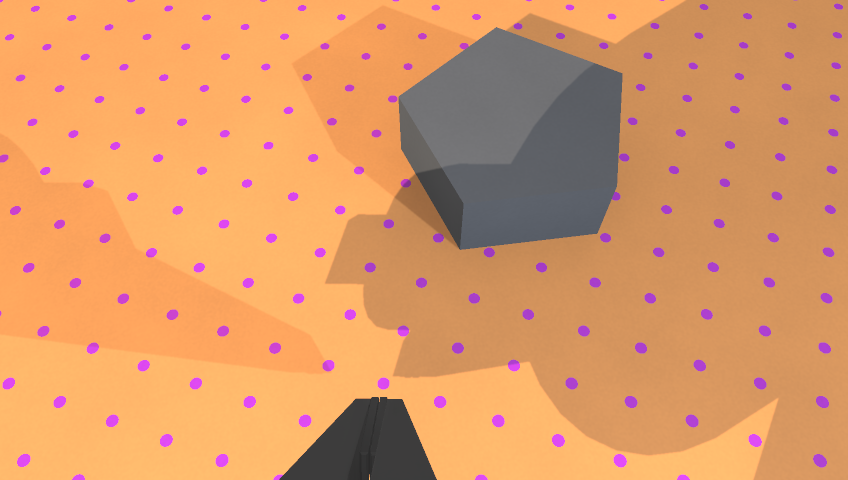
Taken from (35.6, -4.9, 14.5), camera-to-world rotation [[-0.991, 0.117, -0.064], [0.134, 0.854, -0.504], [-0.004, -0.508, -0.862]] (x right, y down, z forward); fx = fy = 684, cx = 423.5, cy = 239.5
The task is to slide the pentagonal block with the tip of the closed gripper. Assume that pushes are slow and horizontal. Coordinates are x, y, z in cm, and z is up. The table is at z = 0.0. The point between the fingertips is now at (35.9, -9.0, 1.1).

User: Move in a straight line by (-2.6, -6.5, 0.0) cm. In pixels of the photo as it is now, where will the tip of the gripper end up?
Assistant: (458, 137)

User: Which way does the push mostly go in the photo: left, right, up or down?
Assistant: up

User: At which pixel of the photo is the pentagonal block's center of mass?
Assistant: (514, 140)

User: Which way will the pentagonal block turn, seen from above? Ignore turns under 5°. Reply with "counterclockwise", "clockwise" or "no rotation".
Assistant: clockwise
